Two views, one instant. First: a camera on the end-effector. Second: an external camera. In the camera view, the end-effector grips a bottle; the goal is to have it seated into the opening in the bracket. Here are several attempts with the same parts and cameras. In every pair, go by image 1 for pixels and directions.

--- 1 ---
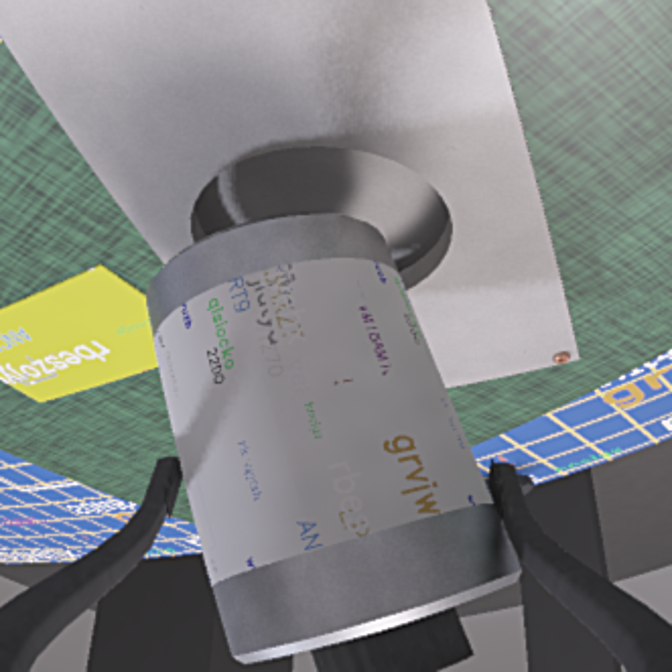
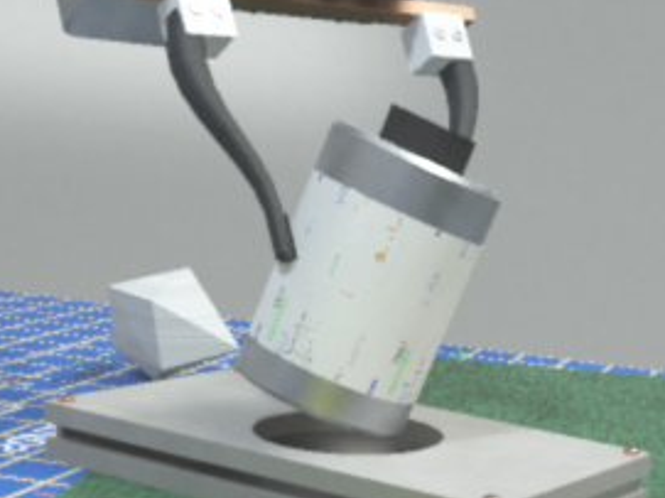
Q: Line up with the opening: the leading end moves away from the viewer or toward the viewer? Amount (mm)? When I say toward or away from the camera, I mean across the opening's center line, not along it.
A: 1.5 mm toward
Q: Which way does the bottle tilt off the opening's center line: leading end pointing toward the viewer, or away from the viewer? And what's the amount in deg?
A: 9 deg toward
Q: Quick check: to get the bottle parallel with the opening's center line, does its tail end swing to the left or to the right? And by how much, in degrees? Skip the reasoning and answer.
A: 19 deg left

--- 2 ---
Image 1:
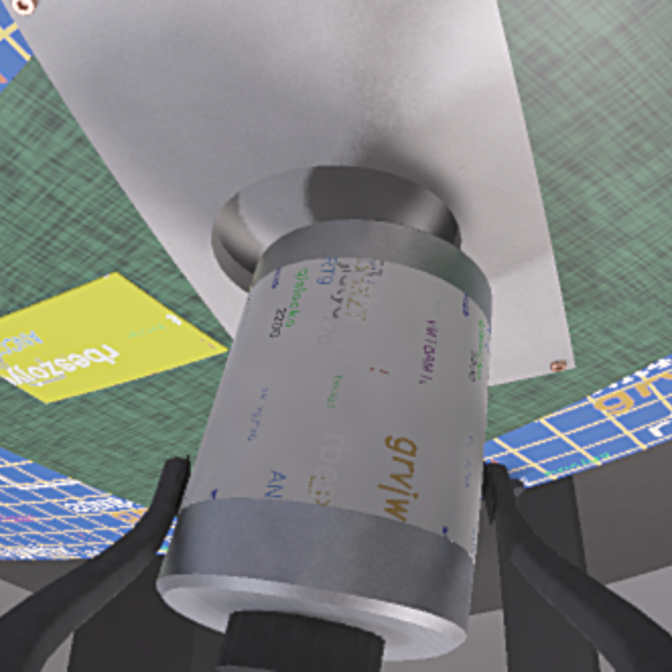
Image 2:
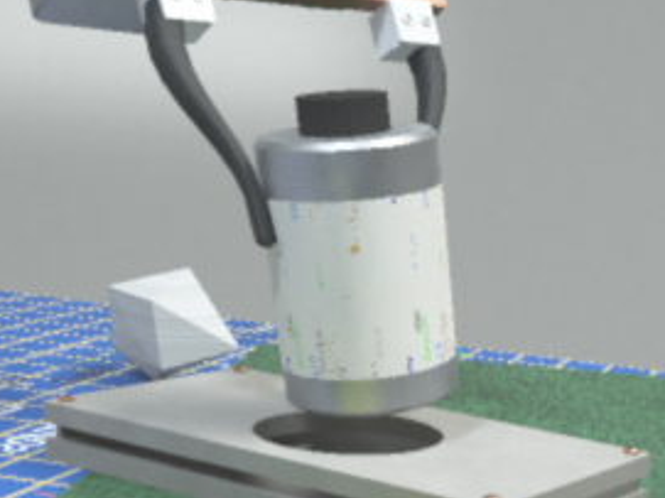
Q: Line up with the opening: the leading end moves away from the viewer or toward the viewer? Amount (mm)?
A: 0.4 mm toward
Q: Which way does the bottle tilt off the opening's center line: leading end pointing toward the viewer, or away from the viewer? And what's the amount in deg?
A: 1 deg away
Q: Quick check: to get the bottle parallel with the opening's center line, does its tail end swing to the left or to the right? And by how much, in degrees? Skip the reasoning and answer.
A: 9 deg right

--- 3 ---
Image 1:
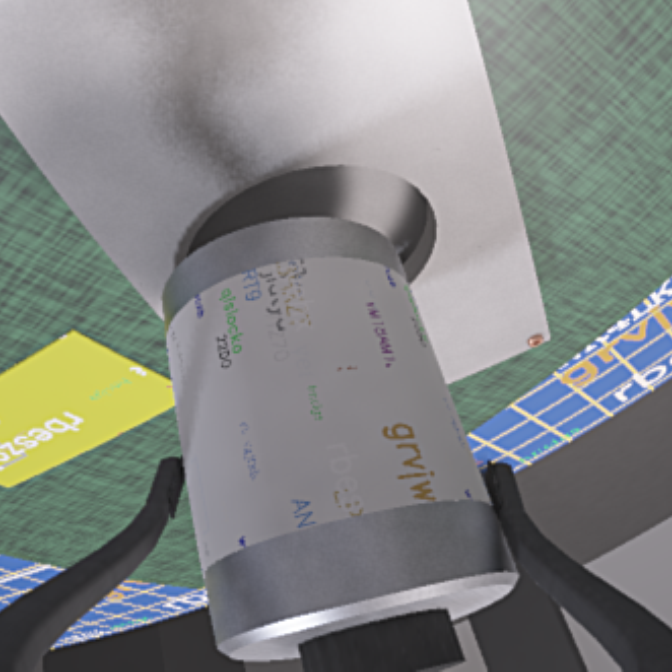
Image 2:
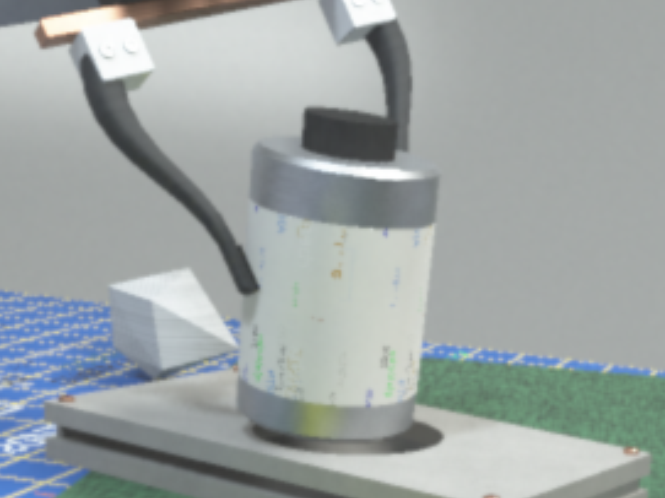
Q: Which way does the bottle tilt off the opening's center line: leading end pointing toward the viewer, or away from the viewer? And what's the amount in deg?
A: 6 deg toward

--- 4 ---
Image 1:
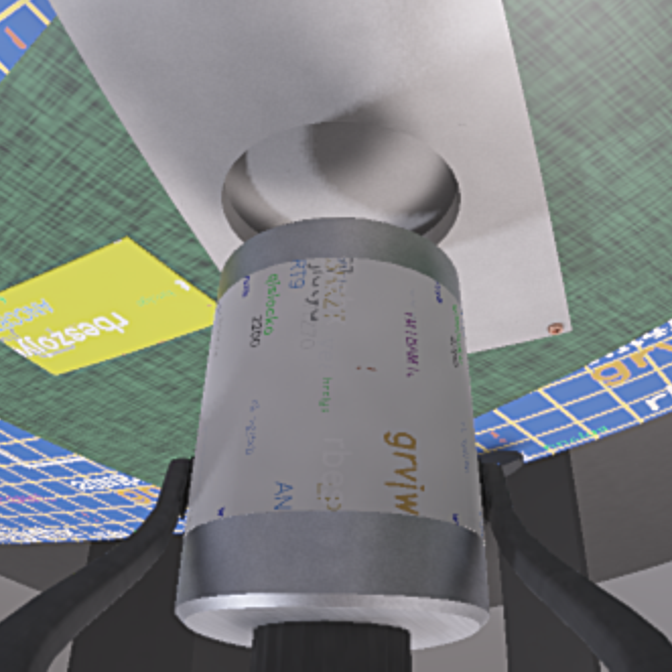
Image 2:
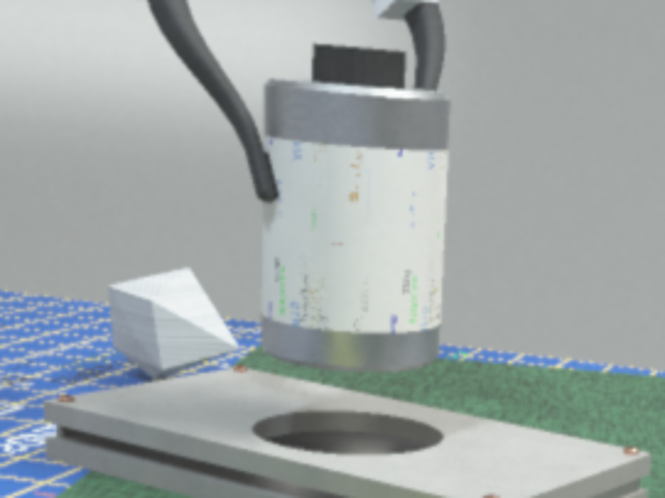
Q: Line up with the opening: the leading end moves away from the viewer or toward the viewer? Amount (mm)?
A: 0.0 mm
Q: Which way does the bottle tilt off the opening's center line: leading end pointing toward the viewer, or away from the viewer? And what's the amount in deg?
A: 0 deg
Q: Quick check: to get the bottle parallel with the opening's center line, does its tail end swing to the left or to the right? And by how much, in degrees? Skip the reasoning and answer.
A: 0 deg

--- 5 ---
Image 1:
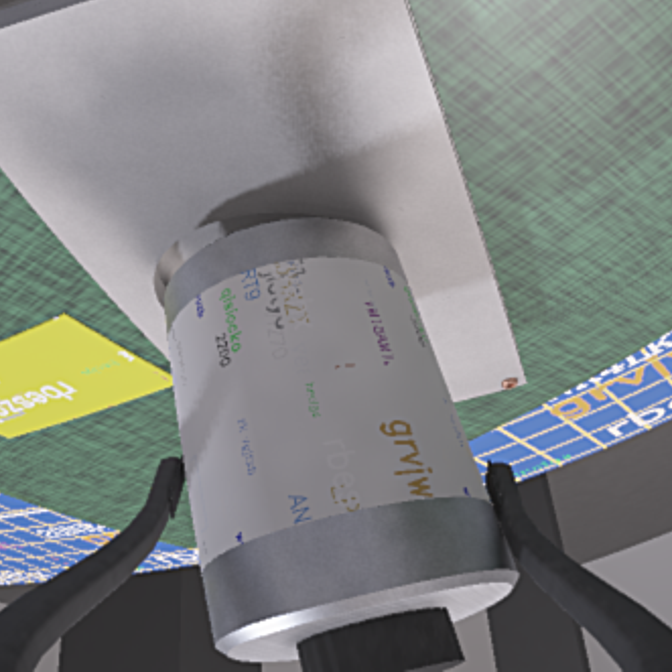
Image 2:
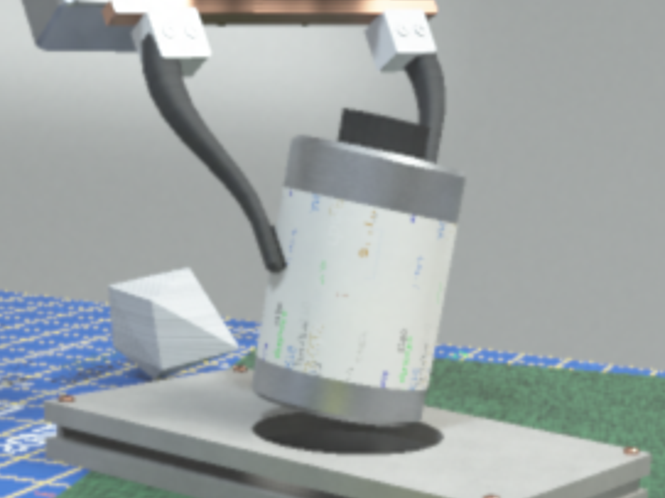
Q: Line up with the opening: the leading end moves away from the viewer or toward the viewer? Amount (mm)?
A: 10.5 mm away
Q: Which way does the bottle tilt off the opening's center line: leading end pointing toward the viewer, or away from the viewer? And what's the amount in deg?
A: 0 deg
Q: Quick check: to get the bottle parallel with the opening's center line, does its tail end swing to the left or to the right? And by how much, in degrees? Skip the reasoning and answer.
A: 9 deg left
